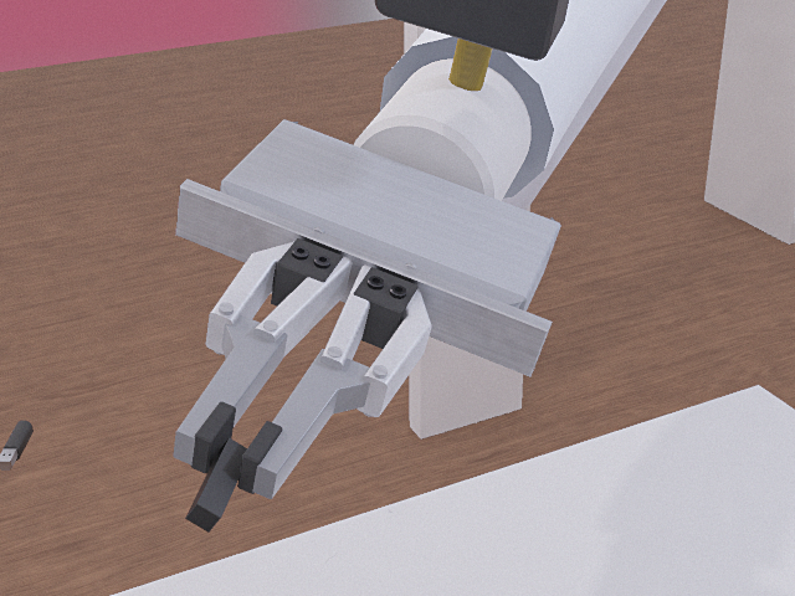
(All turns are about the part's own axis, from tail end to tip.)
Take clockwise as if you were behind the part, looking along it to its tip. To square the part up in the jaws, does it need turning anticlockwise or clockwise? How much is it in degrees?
clockwise, 20 deg

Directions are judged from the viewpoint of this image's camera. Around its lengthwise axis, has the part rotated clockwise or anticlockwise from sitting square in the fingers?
clockwise

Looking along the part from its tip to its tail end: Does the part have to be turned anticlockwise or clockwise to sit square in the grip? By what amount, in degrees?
anticlockwise, 20 deg

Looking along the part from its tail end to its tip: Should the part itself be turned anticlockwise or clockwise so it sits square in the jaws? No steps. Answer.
clockwise
